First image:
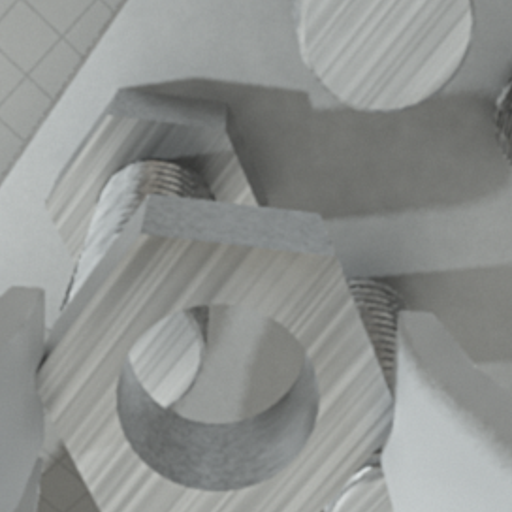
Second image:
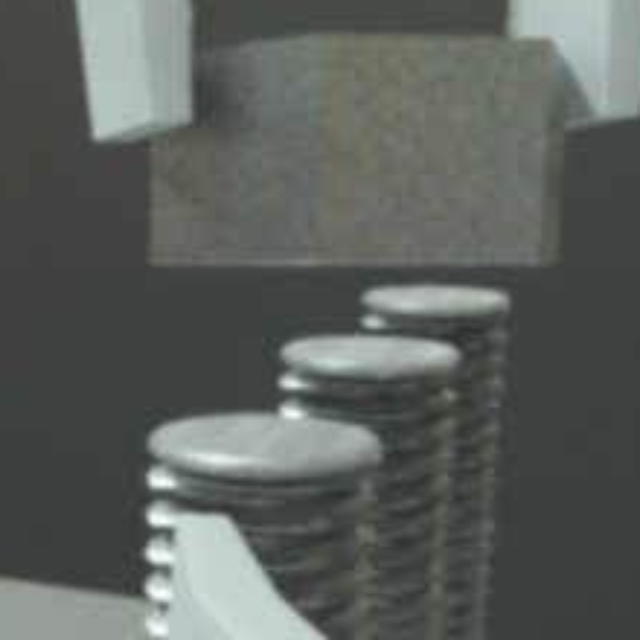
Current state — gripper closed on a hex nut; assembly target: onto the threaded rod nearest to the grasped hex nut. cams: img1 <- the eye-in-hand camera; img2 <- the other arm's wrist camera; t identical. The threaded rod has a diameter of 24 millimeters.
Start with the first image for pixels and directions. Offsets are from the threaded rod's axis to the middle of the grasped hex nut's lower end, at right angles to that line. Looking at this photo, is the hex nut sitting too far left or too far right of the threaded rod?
It's sitting too far right.

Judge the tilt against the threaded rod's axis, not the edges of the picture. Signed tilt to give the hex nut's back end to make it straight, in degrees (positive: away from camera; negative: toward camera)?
+6°

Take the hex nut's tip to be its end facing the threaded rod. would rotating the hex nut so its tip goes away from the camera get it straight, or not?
no

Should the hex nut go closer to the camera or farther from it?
Farther
